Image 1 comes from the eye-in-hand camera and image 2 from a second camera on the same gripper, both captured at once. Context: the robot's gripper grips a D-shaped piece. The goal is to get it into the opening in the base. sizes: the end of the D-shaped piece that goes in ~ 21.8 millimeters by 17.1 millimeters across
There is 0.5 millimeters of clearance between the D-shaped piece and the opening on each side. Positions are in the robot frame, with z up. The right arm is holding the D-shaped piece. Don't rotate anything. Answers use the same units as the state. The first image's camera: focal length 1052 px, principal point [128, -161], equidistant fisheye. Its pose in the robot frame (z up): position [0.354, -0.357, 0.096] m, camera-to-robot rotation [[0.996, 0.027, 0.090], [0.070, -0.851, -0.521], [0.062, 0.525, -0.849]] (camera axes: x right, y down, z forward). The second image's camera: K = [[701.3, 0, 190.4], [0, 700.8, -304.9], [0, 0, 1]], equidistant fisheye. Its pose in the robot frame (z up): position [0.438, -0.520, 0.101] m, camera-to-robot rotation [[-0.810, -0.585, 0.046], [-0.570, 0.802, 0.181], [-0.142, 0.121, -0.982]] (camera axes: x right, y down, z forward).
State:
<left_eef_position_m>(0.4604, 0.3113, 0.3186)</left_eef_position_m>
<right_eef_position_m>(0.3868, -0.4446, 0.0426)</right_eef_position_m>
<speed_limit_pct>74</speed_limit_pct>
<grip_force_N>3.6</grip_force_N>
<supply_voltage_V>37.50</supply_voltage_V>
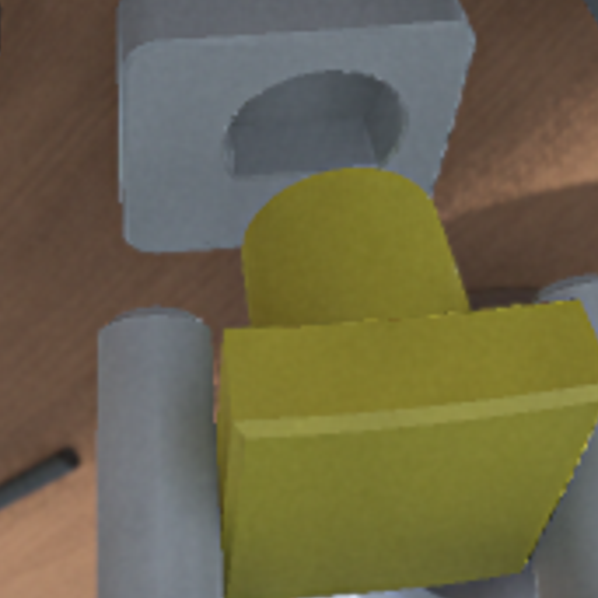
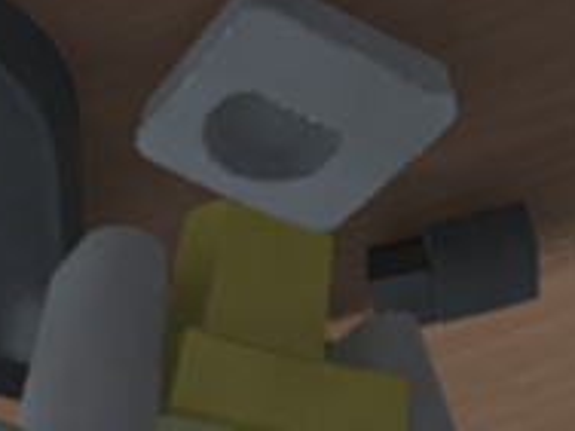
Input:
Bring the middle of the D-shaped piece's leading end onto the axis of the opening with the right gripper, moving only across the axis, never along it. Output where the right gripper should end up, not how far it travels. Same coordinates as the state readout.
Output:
(0.3882, -0.4480, 0.0426)
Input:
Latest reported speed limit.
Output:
74%
